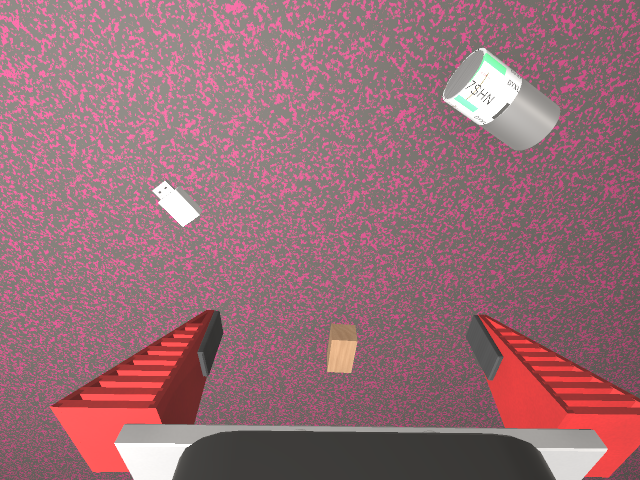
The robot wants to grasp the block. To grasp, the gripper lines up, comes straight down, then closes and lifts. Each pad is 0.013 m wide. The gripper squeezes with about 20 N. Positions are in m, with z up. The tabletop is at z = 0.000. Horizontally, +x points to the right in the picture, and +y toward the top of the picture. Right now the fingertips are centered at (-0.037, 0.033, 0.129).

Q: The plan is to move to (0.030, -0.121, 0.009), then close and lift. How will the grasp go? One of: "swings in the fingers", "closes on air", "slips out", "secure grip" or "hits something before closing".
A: hits something before closing

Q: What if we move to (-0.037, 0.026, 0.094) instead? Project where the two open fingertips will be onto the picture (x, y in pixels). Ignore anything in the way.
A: (241, 284) and (439, 287)

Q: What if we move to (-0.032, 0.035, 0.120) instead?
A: (236, 303) and (472, 307)

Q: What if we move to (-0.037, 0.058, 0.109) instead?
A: (224, 247) and (464, 251)
